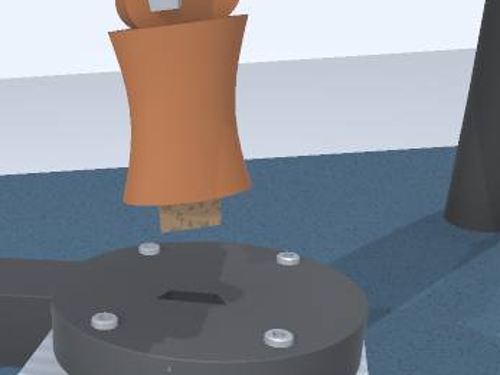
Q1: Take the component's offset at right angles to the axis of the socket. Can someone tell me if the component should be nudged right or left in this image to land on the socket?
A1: It should be nudged right.
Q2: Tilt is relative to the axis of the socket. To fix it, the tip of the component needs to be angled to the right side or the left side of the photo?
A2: It needs to be angled to the left side.
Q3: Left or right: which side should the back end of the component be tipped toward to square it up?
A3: Right
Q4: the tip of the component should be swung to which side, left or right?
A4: left
